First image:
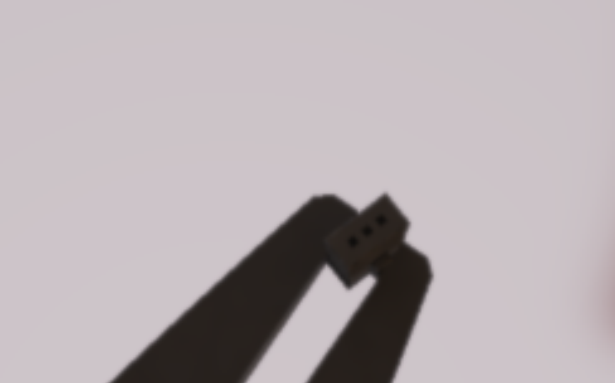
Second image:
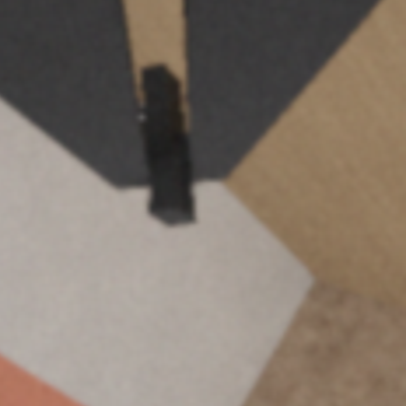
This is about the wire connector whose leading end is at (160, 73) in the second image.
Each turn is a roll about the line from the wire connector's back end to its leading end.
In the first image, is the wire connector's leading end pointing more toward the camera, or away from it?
toward
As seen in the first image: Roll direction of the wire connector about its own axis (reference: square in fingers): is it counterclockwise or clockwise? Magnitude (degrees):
18° clockwise
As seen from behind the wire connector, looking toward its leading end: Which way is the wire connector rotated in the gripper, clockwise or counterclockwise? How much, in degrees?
18° counterclockwise
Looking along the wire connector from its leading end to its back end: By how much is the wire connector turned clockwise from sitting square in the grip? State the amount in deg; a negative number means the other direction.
18
